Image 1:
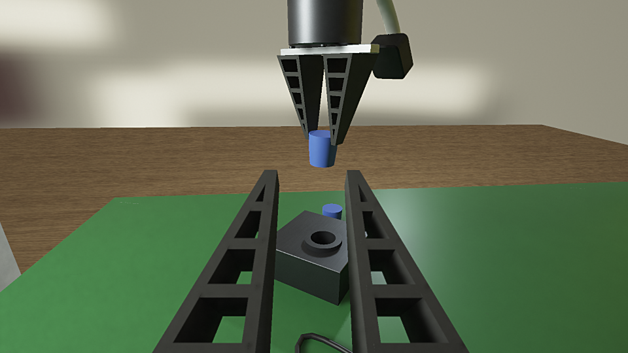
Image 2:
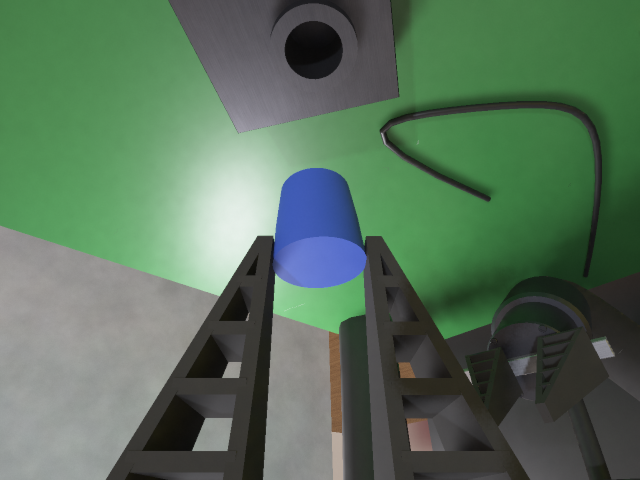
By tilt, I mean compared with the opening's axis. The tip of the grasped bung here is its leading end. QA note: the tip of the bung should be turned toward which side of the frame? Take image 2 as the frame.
Right

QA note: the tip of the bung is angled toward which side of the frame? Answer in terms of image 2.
Left

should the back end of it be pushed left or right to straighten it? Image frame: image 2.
left

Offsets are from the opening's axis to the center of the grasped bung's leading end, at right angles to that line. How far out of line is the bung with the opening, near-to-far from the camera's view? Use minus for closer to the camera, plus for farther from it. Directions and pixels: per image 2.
+5 mm
